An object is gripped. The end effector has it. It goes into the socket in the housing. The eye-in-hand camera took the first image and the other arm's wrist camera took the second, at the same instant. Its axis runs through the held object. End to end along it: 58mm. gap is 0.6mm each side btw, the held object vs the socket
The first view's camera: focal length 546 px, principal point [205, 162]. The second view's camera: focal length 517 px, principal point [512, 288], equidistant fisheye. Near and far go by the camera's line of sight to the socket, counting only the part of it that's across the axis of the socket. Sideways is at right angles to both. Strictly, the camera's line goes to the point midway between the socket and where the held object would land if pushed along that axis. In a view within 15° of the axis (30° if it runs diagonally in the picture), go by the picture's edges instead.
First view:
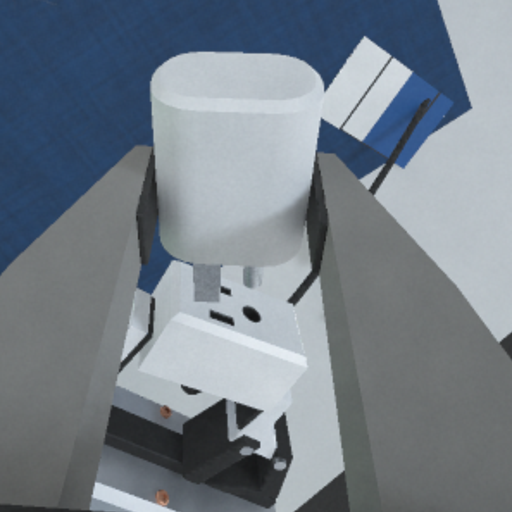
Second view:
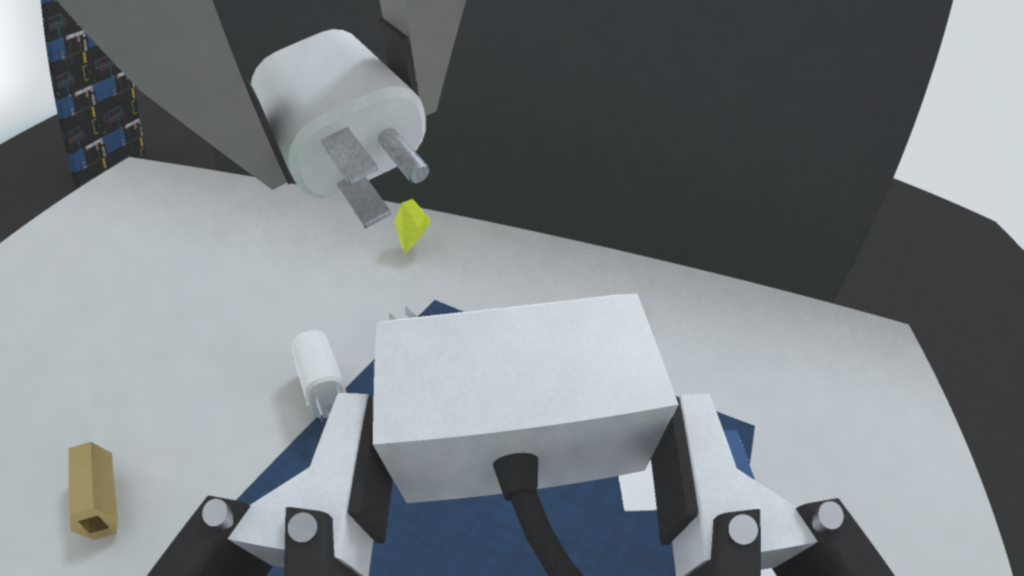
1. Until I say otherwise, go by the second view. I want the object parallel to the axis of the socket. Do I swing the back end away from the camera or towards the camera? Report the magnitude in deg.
away, 6°

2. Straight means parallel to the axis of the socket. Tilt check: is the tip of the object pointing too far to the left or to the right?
right

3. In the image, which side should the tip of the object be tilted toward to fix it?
Left

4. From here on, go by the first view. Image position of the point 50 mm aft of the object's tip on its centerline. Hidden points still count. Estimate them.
[235, 110]

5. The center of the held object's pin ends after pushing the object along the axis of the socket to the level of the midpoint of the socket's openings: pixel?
[185, 344]

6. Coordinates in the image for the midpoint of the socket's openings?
[235, 308]

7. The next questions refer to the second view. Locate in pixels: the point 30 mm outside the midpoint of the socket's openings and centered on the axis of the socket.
[482, 239]

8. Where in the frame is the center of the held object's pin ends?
[394, 187]

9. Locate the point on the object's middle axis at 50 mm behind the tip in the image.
[315, 85]

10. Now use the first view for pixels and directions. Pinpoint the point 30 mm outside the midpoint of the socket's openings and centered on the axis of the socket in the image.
[285, 238]

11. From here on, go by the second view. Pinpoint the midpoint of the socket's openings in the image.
[497, 342]

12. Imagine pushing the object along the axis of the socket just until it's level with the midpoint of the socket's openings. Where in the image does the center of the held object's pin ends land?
[388, 275]

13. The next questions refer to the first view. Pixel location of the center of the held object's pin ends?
[228, 281]

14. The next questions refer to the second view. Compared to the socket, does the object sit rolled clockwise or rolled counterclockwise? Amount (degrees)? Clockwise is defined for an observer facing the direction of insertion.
clockwise, 4°

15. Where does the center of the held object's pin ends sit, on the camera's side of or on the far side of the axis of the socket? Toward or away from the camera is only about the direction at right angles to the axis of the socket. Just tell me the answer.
camera's side

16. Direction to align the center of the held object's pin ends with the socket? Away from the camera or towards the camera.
away

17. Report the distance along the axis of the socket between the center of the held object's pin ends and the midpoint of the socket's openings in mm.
24 mm

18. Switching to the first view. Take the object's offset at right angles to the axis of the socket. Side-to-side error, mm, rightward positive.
-6 mm
